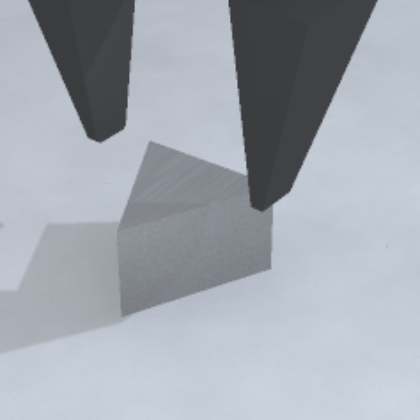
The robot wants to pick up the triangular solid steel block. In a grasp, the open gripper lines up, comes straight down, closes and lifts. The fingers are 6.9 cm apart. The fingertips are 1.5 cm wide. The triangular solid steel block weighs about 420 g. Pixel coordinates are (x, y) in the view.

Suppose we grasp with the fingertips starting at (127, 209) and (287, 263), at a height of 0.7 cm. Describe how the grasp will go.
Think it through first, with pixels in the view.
Way in: clear.
The fingers overlap it by 2.9 cm from their tips.
Width at the pads: 5.3 cm
Once gripped, the pads press on it head-on.
Weight: about 420 g
Center of mass: (181, 226), 1.5 cm horizontally from the middle of where it's gripped
The pads can hold that.
Answer: It's held firmly, and lifts cleanly.
